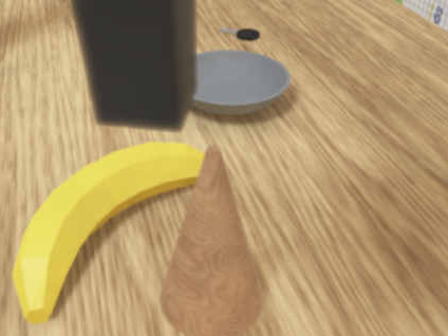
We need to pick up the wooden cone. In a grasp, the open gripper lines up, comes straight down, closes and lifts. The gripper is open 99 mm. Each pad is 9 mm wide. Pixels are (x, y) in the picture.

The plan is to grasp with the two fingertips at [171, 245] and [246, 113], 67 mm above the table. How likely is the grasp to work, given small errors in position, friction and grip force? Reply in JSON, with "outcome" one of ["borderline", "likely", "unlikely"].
{"outcome": "borderline"}
